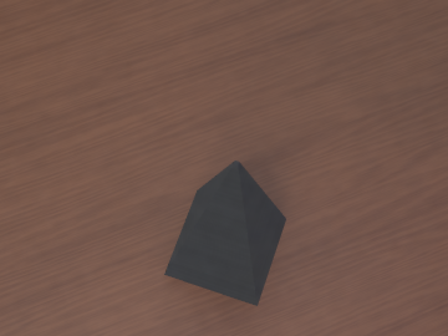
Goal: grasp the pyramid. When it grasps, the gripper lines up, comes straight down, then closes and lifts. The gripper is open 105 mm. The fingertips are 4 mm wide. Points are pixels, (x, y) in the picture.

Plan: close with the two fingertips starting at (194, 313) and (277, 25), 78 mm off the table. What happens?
The fingers miss it, and close on air.
